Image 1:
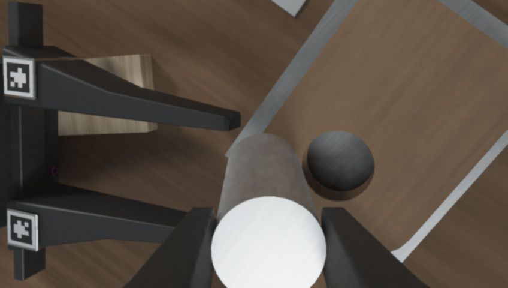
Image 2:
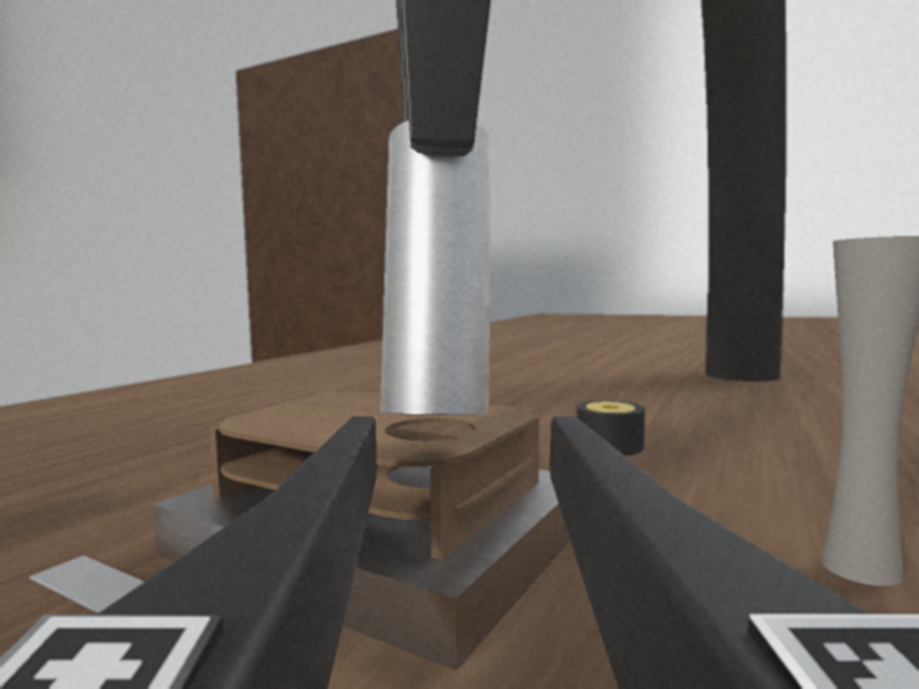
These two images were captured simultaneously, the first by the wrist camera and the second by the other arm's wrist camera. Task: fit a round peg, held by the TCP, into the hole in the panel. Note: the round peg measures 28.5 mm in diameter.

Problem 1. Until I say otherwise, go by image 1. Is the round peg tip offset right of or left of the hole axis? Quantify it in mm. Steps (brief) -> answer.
Leading end at [263, 169], hole at [337, 166]
Gap along the axis ≈ 11.0 mm
Pushed straight in, it lands at [269, 163]
Its miss has a component of 68.2 px left
Scale that way ≈ 2.47 px/mm
Offset = 68.2 / 2.47 = 27.6 mm
So: left, 27.6 mm

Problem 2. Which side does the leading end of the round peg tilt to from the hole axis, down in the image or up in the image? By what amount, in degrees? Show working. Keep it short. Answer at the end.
Leading end at [263, 169]
50 mm back along its center line: [266, 214]
If it were straight, that would be at [227, 204]
The difference has a component of 8.4 px down in the image
At about 3.25 px/mm, that's 8.4 / 3.25 = 2.6 mm
Its tail end leans asin(2.6 / 50) = 3° that way, so its leading end points up in the image
So: up, 3 degrees

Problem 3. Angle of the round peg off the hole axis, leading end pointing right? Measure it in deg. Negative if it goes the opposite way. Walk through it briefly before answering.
Leading end at [263, 169]
50 mm back along its center line: [266, 214]
If it were straight, that would be at [227, 204]
The difference has a component of 38.0 px right
At about 3.26 px/mm, that's 38.0 / 3.26 = 11.7 mm
Its tail end leans asin(11.7 / 50) = 14° that way, so its leading end points left
So: -14
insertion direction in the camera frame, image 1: [0.23, -0.16, 0.96]
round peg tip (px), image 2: [434, 414]
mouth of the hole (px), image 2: [430, 428]
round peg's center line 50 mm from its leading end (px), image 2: [438, 231]
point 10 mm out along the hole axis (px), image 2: [429, 397]
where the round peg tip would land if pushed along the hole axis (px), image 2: [435, 454]
